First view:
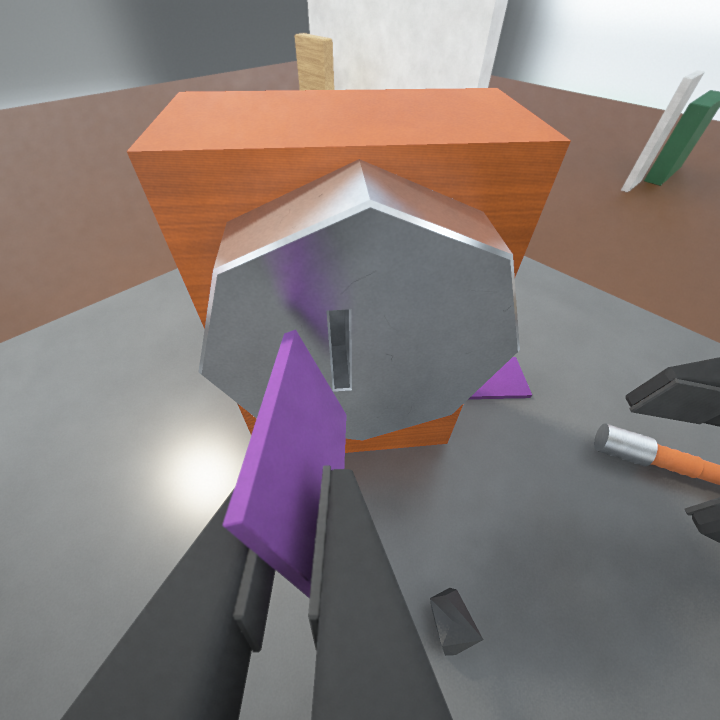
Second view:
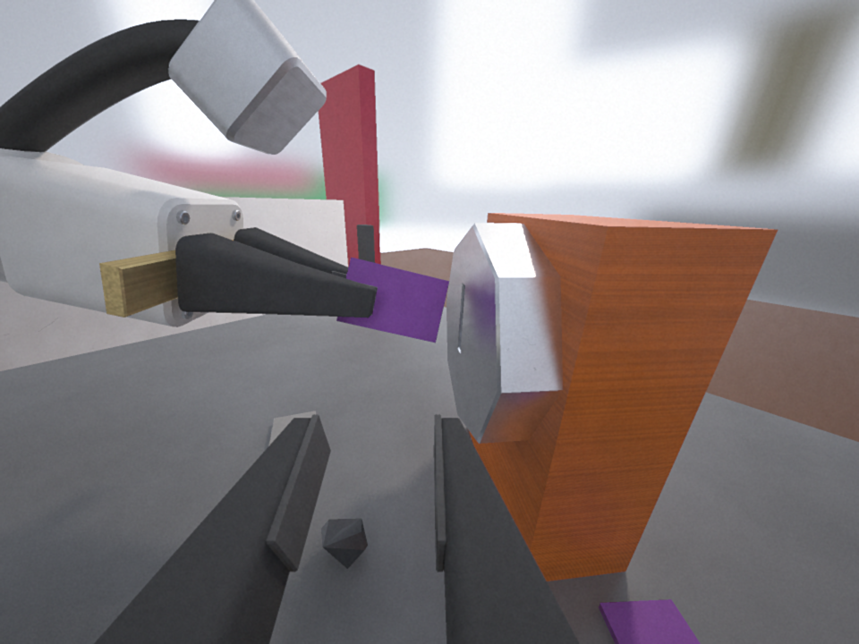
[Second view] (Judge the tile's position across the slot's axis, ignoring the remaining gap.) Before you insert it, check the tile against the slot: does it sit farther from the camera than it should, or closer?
Farther

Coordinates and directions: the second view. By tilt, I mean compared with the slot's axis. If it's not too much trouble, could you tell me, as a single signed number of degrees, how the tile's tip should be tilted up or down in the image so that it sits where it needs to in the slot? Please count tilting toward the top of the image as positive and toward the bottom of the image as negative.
+14°

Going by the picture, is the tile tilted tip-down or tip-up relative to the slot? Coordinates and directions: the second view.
tip-down

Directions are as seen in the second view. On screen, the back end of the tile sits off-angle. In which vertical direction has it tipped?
Up

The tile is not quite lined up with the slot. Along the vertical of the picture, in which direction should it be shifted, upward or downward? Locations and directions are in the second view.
Downward

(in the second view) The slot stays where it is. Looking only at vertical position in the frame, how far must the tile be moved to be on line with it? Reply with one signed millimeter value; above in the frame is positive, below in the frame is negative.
-3.3 mm
